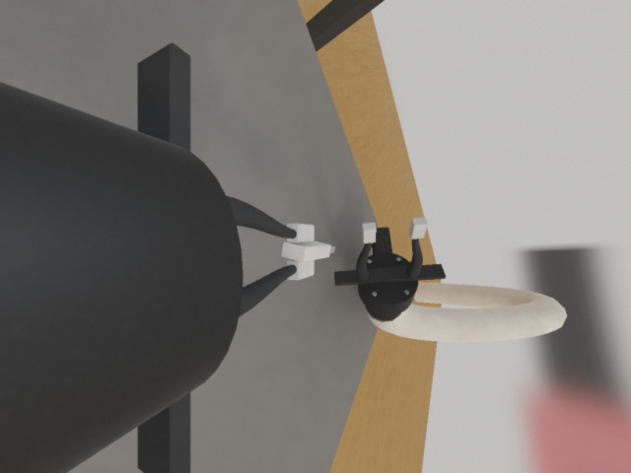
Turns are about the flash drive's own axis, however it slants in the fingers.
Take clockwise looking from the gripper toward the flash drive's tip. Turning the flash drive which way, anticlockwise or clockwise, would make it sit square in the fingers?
Anticlockwise
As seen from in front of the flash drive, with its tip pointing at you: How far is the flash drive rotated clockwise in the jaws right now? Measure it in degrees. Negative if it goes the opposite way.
-11
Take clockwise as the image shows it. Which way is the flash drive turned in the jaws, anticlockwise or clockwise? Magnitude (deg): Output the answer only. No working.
11° clockwise
